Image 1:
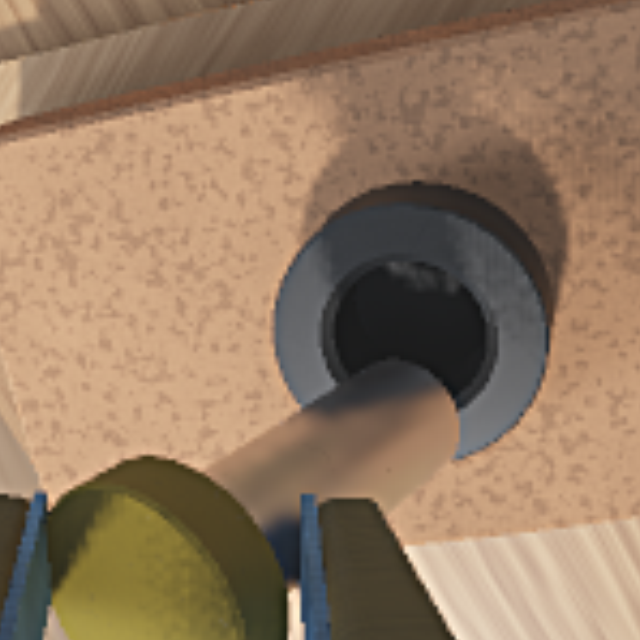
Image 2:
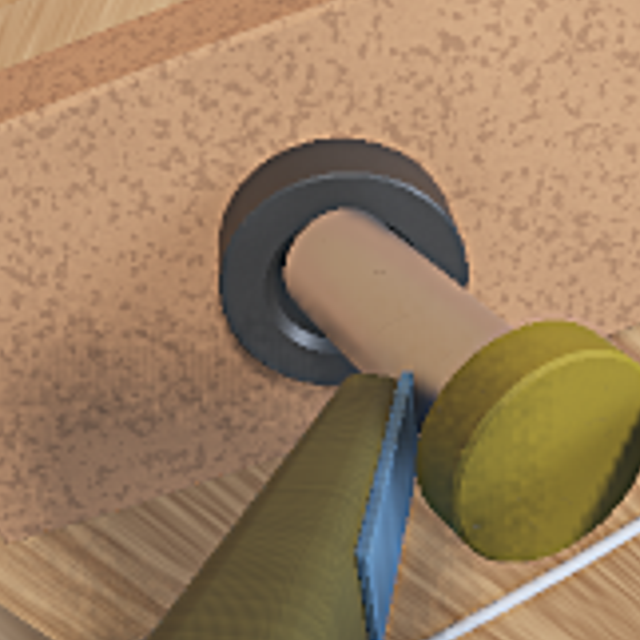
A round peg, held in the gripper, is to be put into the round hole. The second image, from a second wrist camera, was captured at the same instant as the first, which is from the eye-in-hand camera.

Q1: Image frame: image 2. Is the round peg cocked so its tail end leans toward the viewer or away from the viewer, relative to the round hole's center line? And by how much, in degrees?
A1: 0.2° toward
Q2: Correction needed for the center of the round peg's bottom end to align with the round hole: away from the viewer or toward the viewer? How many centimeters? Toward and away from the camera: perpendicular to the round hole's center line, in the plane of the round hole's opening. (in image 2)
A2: 0.7 cm away
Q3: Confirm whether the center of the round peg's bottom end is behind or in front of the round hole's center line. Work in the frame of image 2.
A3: In front
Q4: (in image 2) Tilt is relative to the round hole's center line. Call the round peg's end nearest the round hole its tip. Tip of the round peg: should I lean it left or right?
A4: Right.
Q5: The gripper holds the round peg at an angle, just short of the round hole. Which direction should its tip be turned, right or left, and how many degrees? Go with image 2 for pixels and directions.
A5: Right, 20.5 degrees
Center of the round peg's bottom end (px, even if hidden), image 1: (411, 412)
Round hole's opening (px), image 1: (408, 340)
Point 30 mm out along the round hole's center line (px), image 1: (358, 449)
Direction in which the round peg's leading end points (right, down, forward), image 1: [0.60, -0.20, 0.77]
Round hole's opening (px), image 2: (345, 287)
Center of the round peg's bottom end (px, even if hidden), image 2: (332, 257)
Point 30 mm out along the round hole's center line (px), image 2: (376, 431)
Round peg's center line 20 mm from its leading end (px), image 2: (411, 330)
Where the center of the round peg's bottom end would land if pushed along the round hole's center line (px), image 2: (328, 240)
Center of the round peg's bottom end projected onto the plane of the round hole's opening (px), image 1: (417, 398)
